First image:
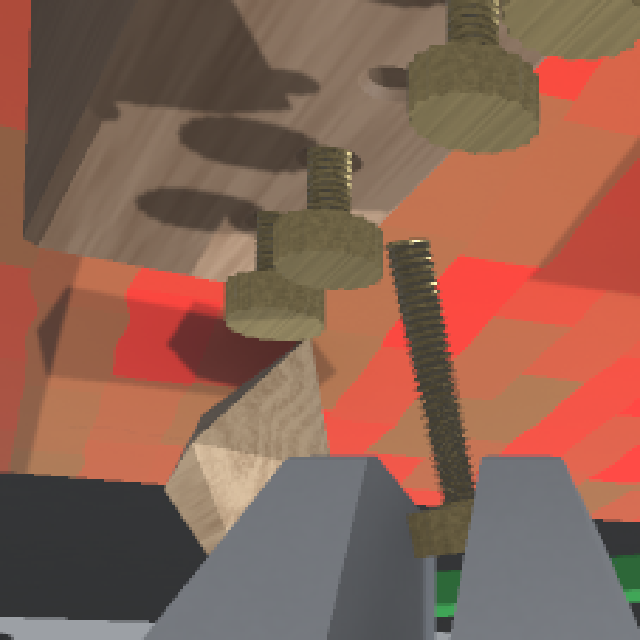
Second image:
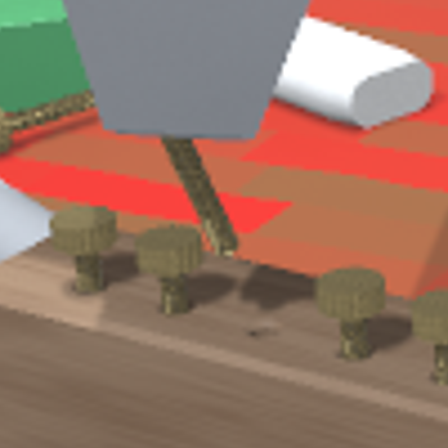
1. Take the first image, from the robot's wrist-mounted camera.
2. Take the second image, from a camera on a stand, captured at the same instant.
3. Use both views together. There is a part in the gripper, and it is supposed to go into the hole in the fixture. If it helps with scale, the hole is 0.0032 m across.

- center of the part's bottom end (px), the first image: x=407, y=242
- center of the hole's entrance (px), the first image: x=393, y=84
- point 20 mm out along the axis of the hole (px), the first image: x=395, y=387
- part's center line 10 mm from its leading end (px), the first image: x=438, y=397
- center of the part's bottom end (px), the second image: x=228, y=249
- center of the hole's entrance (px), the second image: x=263, y=329
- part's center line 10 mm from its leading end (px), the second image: x=191, y=170
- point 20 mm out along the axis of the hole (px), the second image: x=247, y=151
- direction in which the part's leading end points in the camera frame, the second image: [0.32, 0.74, 0.59]
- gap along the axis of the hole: 9.3 mm
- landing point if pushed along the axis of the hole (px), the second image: x=236, y=330
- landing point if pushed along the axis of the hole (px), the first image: x=406, y=108
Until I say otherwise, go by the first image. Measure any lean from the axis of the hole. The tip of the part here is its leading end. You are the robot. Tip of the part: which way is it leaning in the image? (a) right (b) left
b
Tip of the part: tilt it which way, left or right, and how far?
11° to the right
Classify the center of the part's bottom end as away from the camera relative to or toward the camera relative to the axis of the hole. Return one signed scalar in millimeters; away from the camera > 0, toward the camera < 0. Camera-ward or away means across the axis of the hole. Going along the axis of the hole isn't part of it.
2.9
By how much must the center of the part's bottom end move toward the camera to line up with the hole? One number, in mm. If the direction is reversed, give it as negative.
2.9
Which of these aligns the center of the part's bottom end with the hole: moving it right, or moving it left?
left
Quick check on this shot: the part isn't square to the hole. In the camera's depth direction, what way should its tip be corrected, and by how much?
Away from the camera, 15°
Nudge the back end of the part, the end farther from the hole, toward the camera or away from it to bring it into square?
Toward the camera
